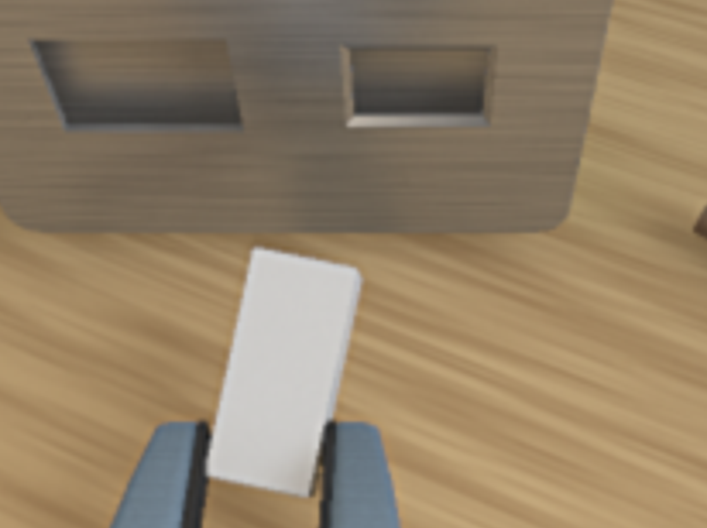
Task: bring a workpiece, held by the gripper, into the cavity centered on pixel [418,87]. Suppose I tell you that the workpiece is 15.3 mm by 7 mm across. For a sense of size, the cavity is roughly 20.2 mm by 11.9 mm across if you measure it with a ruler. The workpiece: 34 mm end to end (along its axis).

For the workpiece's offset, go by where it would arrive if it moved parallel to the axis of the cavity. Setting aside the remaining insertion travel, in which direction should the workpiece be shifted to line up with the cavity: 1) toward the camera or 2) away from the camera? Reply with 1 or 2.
1

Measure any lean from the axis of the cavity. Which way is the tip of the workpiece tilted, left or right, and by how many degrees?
Right, 10 degrees

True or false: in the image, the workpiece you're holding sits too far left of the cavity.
True

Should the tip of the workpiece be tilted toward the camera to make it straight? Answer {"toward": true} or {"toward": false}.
{"toward": false}
